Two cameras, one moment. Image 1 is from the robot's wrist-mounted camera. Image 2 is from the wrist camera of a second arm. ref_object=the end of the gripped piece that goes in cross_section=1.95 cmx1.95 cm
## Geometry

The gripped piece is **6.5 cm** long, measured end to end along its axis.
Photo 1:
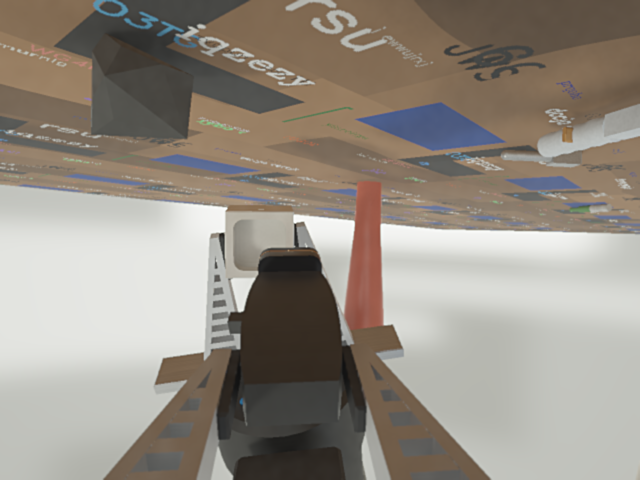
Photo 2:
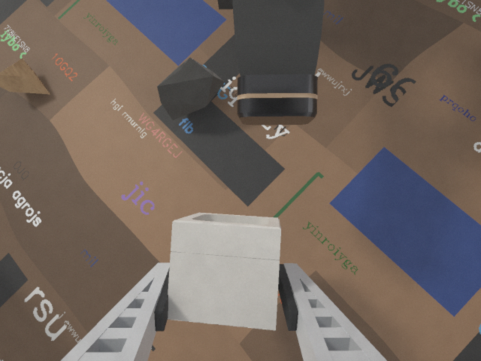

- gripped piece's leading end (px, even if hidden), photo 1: (290, 274)
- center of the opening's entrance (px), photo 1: (259, 245)
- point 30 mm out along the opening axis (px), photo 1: (257, 263)
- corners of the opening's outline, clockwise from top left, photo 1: (232, 219), (286, 219), (285, 270), (233, 271)
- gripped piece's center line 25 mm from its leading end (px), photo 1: (290, 307)
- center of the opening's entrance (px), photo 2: (233, 218)
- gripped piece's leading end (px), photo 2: (275, 121)
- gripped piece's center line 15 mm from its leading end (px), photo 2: (276, 63)
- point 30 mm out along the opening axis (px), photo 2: (239, 112)
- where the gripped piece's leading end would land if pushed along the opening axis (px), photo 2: (270, 223)
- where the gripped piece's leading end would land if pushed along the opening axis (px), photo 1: (286, 256)
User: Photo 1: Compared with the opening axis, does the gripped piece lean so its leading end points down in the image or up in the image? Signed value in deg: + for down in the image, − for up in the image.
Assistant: -5
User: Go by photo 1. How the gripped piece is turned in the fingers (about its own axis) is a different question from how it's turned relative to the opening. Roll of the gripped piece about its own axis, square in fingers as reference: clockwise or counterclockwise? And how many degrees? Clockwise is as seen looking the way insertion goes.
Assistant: 0°
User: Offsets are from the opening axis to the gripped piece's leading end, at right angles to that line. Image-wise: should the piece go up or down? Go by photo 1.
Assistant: Up
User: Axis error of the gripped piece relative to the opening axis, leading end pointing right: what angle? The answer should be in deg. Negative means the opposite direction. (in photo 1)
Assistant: 3
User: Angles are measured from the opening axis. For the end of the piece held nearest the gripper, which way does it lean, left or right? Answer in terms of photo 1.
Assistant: left
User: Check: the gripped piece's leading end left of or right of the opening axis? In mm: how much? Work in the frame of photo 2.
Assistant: 10 mm right
